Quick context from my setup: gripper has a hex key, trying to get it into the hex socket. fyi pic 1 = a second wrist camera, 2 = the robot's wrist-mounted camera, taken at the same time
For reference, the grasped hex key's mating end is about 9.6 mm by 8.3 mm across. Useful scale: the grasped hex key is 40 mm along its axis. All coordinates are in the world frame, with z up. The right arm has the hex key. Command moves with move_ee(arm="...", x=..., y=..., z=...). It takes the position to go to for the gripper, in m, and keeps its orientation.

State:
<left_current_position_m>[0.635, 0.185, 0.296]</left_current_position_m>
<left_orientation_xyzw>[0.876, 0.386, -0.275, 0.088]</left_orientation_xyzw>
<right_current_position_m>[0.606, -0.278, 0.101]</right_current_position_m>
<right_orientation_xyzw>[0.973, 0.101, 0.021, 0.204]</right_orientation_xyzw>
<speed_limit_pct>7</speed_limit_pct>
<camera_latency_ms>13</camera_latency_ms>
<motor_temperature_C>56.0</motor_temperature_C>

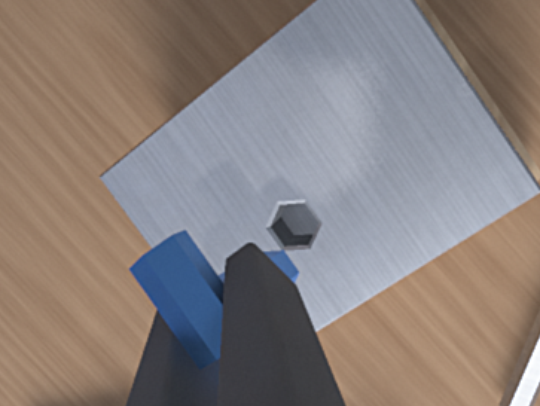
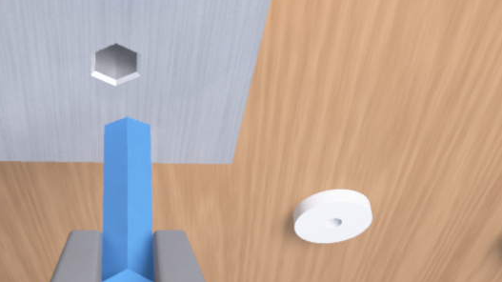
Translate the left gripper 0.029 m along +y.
move_ee(arm="left", x=0.635, y=0.214, z=0.296)
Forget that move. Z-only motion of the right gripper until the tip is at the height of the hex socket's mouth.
move_ee(arm="right", x=0.606, y=-0.278, z=0.080)
